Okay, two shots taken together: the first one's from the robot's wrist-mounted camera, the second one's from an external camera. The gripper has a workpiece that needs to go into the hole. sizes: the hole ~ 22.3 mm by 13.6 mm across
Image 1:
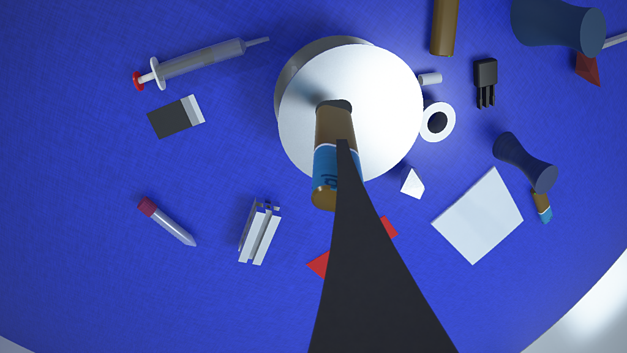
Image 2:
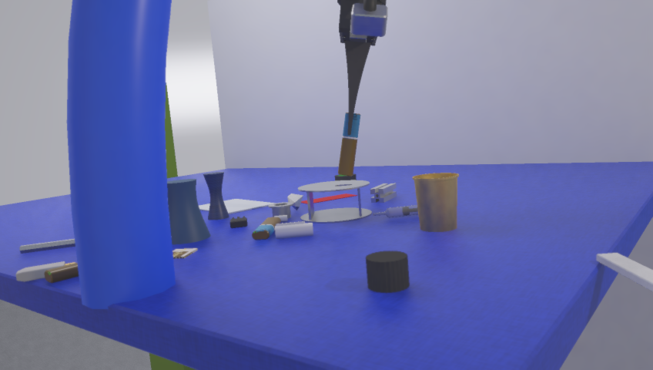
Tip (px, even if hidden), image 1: (333, 115)
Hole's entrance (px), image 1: (334, 110)
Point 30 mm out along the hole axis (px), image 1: (347, 131)
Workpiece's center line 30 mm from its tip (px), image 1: (335, 139)
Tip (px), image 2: (345, 175)
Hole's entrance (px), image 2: (343, 185)
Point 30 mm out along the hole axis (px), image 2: (341, 161)
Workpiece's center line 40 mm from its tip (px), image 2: (349, 143)
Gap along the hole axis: 13 mm
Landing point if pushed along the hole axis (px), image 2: (346, 185)
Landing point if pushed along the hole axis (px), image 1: (328, 107)
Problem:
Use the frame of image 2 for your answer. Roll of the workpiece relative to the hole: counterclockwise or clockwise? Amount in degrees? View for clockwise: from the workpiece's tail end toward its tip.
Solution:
Clockwise, 15°
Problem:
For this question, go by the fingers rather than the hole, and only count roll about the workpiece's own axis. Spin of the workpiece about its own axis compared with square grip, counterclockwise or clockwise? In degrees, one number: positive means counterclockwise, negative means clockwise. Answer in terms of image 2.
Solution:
-15
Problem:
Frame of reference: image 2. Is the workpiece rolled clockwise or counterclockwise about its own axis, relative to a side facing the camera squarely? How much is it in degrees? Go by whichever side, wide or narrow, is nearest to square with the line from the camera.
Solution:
Unclear from this view: somewhere between 33° clockwise and 3° clockwise. A closer look or another angle would help.
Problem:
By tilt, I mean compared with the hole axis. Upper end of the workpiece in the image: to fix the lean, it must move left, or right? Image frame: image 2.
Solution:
left
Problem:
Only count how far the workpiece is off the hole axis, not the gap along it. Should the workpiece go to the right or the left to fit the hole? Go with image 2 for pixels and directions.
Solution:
It should go to the left.
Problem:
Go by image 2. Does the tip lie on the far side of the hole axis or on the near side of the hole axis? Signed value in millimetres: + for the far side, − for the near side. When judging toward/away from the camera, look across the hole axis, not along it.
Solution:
-2
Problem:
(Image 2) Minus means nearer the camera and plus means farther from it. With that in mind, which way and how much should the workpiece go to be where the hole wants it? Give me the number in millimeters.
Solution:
+2 mm
